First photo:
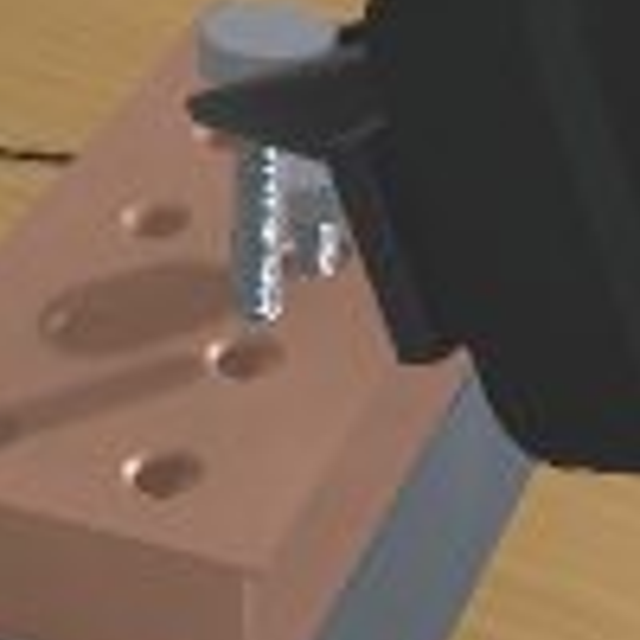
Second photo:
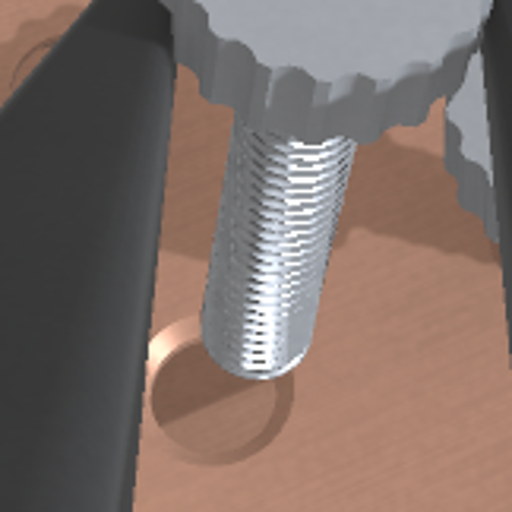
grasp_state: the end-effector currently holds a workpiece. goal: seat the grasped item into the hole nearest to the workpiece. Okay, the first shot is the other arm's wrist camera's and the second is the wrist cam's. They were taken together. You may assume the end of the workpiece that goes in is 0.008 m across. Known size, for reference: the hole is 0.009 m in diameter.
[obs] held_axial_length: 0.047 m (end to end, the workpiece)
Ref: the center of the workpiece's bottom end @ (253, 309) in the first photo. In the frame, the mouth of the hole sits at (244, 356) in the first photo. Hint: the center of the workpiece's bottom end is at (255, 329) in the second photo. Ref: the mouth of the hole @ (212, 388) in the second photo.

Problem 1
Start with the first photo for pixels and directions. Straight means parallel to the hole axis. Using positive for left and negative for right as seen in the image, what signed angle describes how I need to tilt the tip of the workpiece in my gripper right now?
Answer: -5°
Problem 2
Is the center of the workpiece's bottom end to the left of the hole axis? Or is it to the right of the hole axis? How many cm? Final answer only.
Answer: 0.18 cm right
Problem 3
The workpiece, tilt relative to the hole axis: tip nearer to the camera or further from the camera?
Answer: nearer
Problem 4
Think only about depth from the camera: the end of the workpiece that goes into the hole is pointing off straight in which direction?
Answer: Toward the camera
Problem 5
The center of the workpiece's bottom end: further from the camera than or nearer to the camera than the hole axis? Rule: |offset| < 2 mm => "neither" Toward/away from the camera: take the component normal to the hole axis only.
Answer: further
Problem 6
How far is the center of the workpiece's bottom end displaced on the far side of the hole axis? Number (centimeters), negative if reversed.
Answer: +0.27
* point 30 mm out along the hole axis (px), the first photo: (234, 191)
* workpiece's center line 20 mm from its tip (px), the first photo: (259, 193)
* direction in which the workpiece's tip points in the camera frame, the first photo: [-0.03, 0.90, 0.44]
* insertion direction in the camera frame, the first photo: [0.06, 0.86, 0.51]
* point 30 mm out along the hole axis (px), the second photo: (197, 163)
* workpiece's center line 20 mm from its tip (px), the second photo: (285, 180)
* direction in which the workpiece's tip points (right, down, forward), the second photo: [-0.11, 0.69, 0.72]
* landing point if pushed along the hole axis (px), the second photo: (256, 375)
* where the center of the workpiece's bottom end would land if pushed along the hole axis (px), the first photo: (256, 345)
